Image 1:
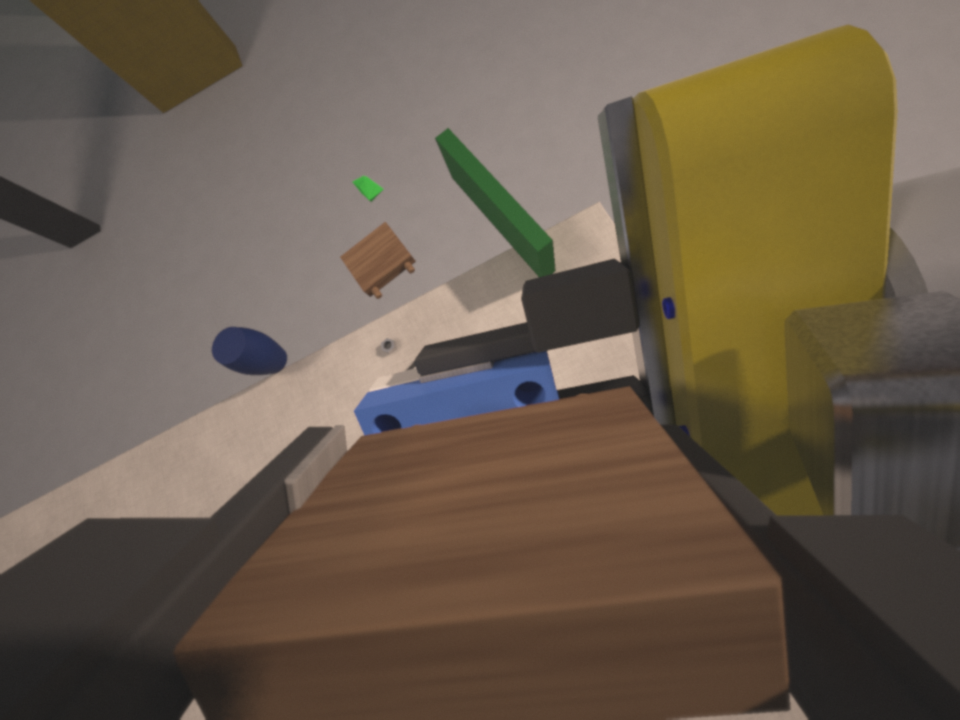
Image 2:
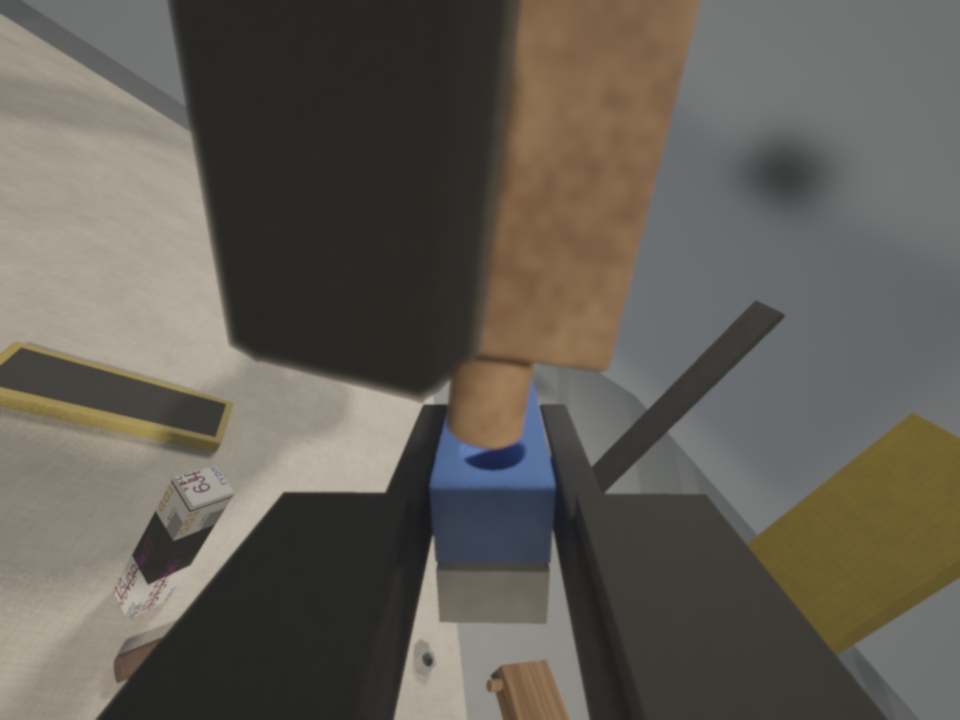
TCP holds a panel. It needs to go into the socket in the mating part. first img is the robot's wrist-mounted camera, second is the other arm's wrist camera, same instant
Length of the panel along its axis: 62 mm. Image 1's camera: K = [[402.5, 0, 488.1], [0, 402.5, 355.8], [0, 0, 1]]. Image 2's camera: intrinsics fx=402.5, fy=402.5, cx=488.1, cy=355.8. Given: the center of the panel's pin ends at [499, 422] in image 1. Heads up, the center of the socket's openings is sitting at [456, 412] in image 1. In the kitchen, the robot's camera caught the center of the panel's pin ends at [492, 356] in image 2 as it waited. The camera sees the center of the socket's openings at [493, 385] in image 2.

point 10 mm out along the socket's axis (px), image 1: [451, 432]
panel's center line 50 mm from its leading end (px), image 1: [474, 583]
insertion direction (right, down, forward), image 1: [0.05, -0.37, 0.93]
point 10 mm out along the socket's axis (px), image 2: [493, 332]
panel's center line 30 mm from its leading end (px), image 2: [526, 116]
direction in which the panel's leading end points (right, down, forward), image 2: [-0.13, 0.93, 0.35]
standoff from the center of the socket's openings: 10.3 mm
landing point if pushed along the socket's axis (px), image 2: [493, 420]
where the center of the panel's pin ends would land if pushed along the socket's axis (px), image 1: [500, 402]
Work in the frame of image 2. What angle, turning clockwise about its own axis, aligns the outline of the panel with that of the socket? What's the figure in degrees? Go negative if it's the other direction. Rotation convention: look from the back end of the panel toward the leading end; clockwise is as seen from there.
-2
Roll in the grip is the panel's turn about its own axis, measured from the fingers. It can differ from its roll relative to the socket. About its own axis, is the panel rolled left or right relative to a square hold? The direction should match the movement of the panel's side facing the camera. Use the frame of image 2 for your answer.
right
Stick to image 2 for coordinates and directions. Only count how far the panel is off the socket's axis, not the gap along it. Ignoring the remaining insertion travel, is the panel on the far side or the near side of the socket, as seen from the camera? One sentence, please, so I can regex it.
It is on the near side.
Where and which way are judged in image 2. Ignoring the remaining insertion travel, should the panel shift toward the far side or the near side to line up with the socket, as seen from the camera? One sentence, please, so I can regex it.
It should shift toward the far side.
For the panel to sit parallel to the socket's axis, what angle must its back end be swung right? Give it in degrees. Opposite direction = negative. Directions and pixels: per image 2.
-8
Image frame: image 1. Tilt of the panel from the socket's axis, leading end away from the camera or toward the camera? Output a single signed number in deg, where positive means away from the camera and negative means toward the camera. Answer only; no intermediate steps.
7
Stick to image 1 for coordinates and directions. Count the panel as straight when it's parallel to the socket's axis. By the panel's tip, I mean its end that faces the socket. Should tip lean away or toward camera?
toward
